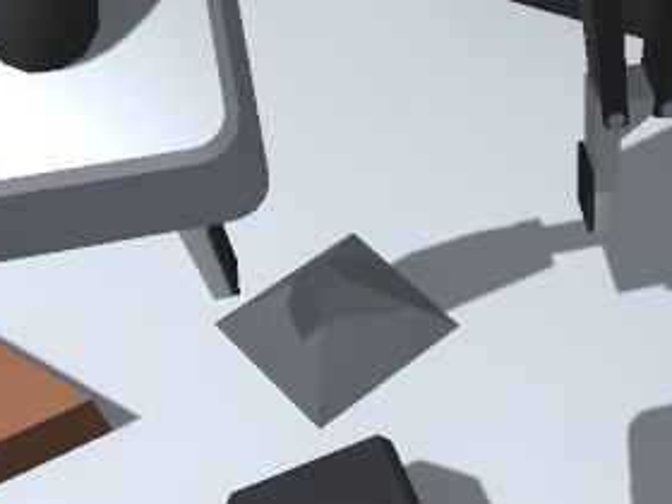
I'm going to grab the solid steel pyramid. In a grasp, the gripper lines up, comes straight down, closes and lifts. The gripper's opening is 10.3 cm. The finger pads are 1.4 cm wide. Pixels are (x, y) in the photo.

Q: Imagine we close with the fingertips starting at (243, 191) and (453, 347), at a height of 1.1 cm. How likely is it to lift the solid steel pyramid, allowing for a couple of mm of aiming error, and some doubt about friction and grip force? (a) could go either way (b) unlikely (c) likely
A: b
